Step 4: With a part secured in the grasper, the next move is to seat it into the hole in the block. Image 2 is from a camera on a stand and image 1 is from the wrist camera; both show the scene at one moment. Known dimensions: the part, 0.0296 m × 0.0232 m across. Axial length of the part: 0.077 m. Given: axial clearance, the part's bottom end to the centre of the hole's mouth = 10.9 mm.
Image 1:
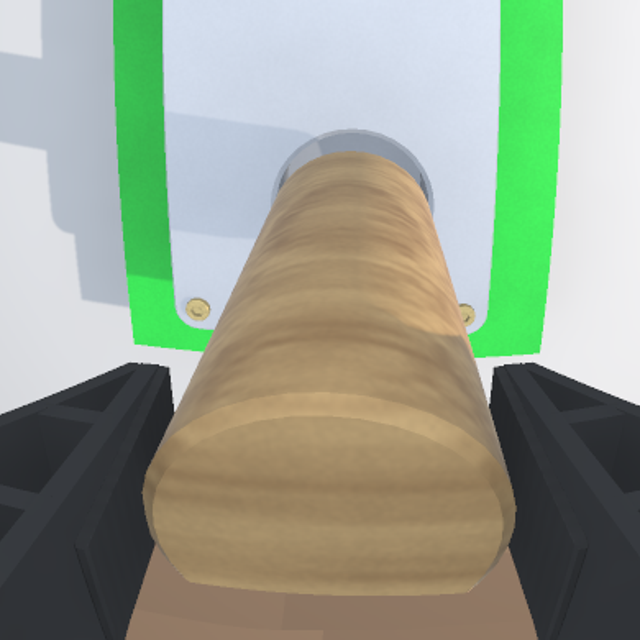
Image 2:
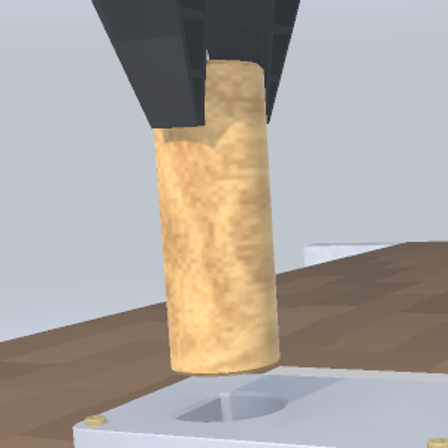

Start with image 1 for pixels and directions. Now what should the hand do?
It's lined up and straight, so slide it straight in.

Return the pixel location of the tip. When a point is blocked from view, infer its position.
[350, 226]

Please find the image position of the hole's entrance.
[352, 208]

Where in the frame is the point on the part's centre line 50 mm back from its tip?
[339, 372]

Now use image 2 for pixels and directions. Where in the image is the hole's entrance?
[226, 405]

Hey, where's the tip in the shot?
[224, 365]

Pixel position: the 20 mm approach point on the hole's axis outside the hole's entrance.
[221, 331]

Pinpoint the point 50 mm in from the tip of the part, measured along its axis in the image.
[211, 174]

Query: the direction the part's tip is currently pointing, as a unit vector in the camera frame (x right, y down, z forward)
[0.04, 0.99, 0.15]

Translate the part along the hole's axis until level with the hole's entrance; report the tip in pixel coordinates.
[226, 405]

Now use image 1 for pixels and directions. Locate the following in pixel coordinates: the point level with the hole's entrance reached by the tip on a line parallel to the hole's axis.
[352, 208]

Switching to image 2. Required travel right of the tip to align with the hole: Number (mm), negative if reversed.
0.0
